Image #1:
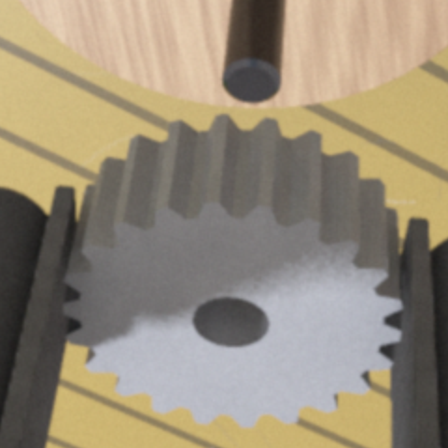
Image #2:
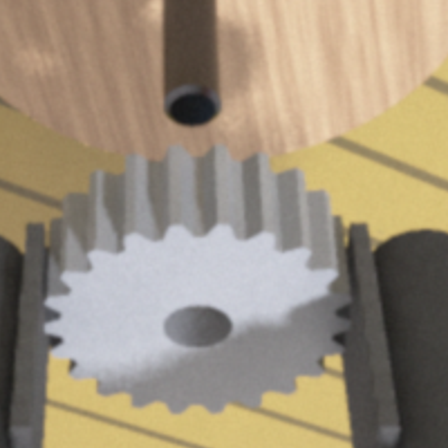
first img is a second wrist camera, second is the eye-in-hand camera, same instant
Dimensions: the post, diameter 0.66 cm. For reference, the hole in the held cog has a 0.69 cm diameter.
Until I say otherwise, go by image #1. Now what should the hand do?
It's lined up and straight, so slide it straight on.
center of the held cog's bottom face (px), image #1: (239, 231)
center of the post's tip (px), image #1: (251, 85)
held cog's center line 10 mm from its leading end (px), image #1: (231, 320)
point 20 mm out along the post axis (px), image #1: (238, 229)
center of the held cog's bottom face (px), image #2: (195, 248)
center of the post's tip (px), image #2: (192, 110)
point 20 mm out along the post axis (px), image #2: (196, 245)
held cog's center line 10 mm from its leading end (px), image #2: (197, 324)
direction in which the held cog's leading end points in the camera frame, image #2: [0.00, -0.77, 0.64]
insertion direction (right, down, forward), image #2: [0.00, -0.77, 0.64]
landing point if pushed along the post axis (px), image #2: (191, 110)
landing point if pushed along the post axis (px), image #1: (252, 85)
